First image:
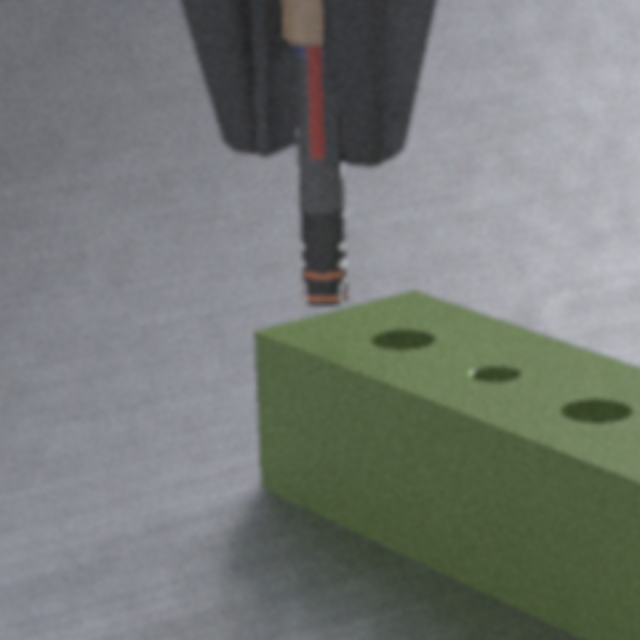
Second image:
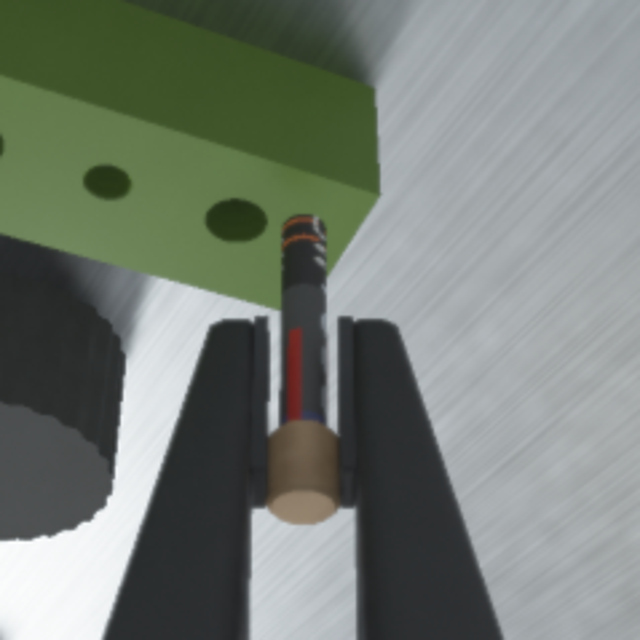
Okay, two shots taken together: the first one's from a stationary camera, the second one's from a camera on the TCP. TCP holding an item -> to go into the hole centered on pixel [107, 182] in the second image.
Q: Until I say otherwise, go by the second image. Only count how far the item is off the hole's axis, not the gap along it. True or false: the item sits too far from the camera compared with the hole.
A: True
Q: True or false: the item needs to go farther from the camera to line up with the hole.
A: False
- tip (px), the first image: (325, 300)
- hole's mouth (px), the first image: (495, 373)
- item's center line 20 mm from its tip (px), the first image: (319, 126)
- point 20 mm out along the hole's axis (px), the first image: (494, 193)
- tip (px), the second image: (304, 229)
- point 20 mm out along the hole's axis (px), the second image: (90, 314)
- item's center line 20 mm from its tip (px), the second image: (303, 365)
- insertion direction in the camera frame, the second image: [0.00, -0.79, 0.61]
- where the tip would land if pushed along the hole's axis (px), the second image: (304, 201)
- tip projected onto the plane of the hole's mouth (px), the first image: (326, 338)
